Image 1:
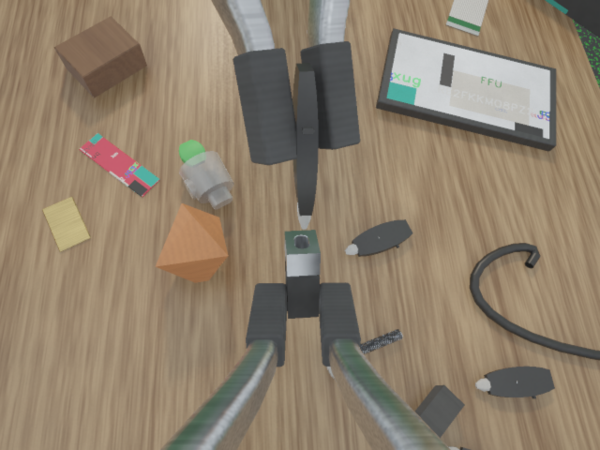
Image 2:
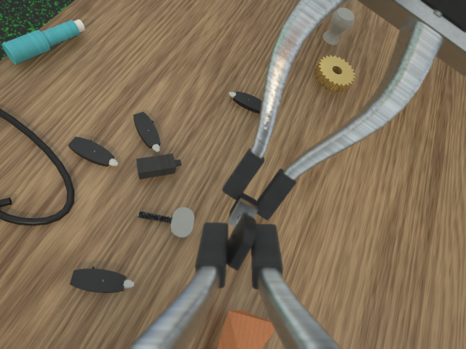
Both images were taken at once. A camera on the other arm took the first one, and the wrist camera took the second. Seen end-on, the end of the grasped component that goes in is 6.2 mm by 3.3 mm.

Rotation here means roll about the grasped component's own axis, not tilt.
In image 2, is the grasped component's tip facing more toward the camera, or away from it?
away
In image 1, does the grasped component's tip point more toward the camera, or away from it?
away
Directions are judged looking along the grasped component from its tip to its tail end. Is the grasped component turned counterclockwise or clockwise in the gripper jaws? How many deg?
27° counterclockwise
